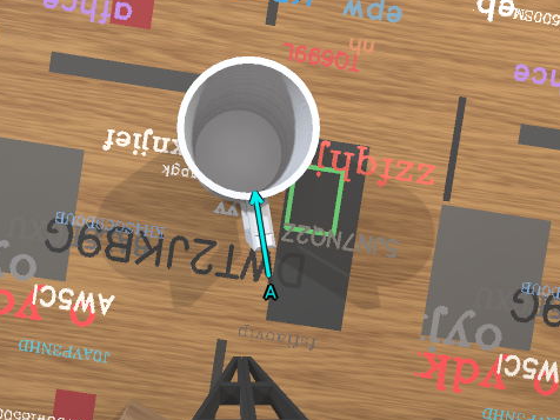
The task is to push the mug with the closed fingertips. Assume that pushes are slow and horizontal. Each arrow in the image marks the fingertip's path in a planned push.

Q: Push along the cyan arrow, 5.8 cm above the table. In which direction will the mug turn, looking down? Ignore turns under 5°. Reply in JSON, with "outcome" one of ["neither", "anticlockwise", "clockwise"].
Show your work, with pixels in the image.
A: The push goes from (268, 275) to (255, 193).
In the image, it goes mostly up.
The center of mass is at (243, 155). Projected to the push's height, it's at (245, 149).
The push's line passes through the center of mass.
Pushing up, through the center of mass, slides it with almost no turn.
Answer: {"outcome": "neither"}
